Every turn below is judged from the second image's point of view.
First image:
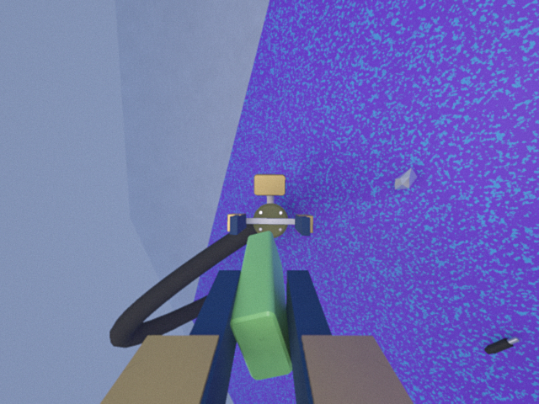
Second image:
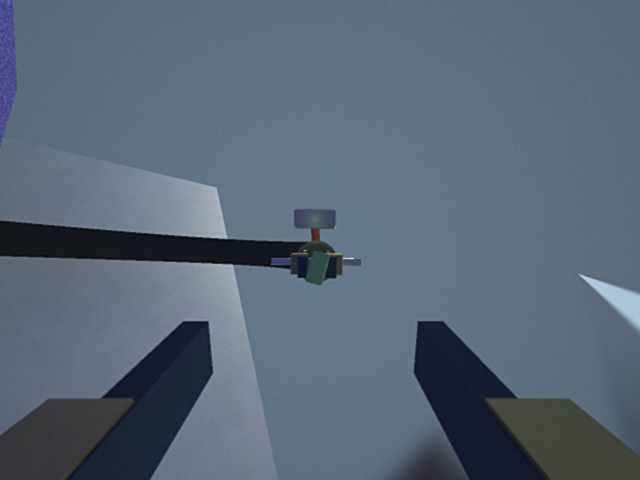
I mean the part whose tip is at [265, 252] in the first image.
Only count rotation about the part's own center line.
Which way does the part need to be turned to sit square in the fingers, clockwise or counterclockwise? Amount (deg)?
Counterclockwise, 16 degrees

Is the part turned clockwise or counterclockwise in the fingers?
Clockwise
